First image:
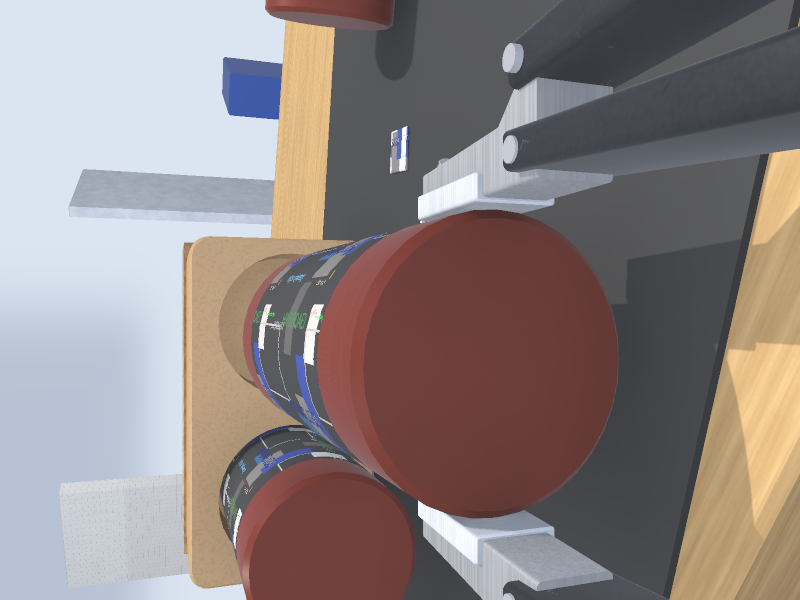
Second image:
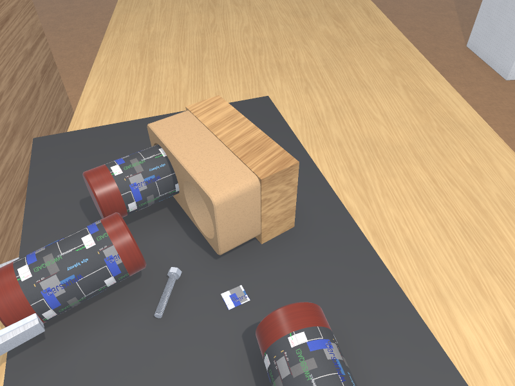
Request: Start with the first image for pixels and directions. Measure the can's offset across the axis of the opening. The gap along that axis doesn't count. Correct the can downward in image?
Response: No
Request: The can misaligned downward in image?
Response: Yes
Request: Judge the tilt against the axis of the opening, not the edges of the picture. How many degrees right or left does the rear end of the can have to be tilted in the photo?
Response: 4° left.
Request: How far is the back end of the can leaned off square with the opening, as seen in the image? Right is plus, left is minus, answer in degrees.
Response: 4°
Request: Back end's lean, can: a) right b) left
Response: a
